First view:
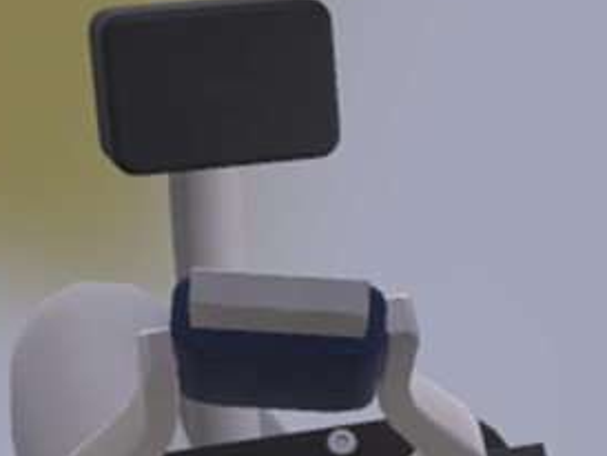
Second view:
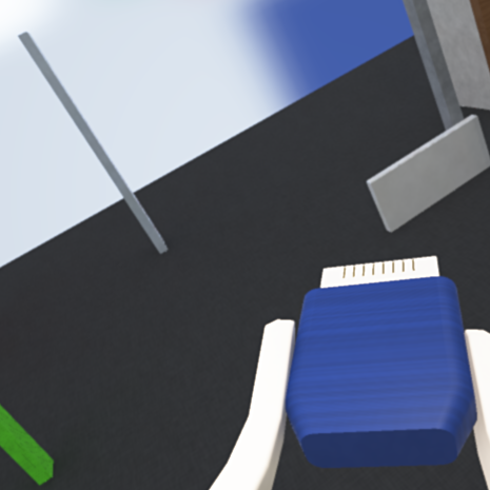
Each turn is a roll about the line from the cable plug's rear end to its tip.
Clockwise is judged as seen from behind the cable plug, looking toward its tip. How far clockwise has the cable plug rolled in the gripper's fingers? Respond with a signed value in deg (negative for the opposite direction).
-13
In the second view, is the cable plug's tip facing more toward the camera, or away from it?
Away
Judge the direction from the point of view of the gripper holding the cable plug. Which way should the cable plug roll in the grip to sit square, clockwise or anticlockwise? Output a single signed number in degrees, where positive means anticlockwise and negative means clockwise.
-13
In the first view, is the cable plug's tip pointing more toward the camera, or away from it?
Toward
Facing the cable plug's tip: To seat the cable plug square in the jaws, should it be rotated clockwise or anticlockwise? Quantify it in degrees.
Anticlockwise, 13 degrees
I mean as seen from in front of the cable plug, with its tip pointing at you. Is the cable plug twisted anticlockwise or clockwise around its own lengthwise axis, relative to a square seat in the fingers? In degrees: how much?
Clockwise, 13 degrees
